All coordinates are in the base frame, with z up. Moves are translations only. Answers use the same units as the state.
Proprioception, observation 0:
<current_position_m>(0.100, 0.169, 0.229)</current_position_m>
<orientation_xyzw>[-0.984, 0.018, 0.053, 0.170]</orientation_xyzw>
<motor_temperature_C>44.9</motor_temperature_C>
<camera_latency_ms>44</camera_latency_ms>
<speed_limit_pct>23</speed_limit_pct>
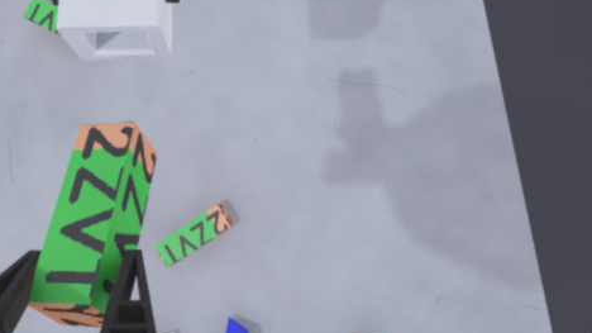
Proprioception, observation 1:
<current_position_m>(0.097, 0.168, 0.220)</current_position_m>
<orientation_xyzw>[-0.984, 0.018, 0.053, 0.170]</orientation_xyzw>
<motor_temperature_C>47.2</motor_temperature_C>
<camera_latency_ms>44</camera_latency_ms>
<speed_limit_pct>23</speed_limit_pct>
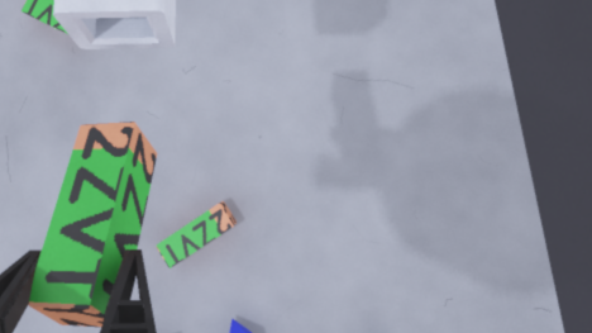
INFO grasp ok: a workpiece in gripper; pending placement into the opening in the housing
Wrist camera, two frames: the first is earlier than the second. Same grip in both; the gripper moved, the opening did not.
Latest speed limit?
23%
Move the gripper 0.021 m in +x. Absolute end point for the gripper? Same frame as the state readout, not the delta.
(0.118, 0.168, 0.220)
